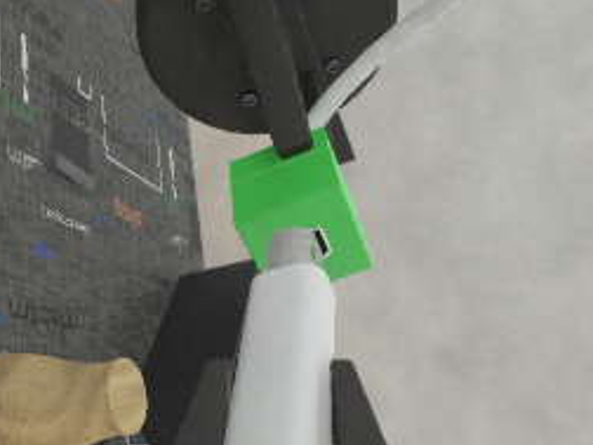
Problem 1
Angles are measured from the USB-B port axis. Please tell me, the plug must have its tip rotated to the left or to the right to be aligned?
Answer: To the left.
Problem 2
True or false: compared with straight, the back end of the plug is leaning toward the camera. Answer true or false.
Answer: true
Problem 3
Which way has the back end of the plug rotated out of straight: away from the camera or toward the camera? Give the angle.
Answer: Toward the camera, 2.0°
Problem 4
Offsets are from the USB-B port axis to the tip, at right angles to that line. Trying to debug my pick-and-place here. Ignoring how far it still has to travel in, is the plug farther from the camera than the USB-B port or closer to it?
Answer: Closer
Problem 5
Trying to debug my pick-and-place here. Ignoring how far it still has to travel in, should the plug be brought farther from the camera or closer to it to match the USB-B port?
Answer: Farther
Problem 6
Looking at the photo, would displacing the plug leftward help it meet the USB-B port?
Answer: No
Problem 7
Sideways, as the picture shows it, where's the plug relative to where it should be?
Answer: Too far left
